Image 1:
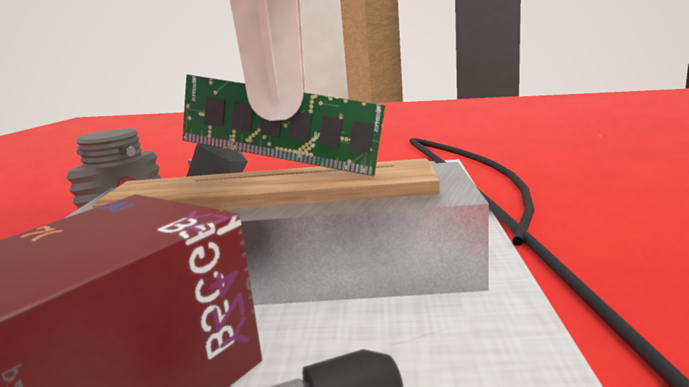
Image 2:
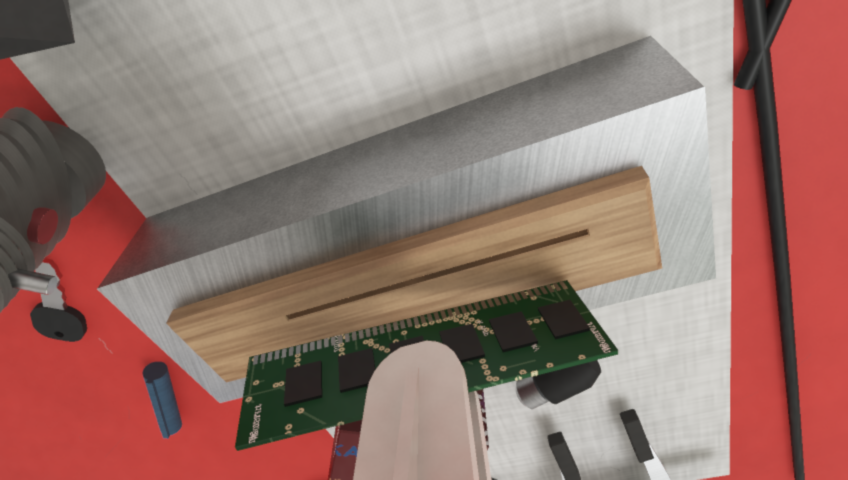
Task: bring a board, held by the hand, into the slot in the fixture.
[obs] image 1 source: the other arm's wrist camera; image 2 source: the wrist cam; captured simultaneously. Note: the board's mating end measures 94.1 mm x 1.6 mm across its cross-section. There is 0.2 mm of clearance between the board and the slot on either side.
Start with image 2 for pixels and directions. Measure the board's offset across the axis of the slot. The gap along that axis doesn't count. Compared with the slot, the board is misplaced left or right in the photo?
Left

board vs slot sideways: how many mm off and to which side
4.2 mm, left

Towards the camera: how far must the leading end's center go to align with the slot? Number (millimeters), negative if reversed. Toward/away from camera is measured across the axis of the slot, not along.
7.3

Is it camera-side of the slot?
No.

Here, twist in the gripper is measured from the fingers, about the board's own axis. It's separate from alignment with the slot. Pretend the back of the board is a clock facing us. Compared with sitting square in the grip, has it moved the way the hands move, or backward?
It has moved the way the hands move, 13.3°.

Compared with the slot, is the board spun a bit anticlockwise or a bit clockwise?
clockwise

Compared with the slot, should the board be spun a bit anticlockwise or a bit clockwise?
anticlockwise

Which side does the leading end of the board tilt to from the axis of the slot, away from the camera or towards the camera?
away

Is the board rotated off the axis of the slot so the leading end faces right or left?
left

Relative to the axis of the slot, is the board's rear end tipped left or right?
right
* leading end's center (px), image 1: (274, 157)
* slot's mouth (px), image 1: (292, 173)
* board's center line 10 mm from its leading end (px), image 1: (276, 136)
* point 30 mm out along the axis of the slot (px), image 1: (285, 109)
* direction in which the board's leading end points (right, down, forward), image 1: [-0.14, 0.96, 0.23]
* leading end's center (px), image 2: (411, 319)
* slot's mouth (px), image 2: (426, 278)
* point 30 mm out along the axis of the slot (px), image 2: (427, 360)
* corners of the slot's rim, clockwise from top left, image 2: (290, 314), (580, 231), (581, 237), (294, 319)
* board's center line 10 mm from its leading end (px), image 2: (417, 341)
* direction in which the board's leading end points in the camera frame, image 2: [-0.17, -0.49, 0.85]
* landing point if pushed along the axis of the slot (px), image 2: (412, 296)
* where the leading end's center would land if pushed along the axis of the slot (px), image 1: (277, 177)

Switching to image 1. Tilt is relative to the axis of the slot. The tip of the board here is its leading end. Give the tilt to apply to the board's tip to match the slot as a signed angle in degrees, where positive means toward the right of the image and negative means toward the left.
+13.2°

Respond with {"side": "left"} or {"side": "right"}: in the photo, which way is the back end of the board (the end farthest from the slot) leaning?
{"side": "right"}
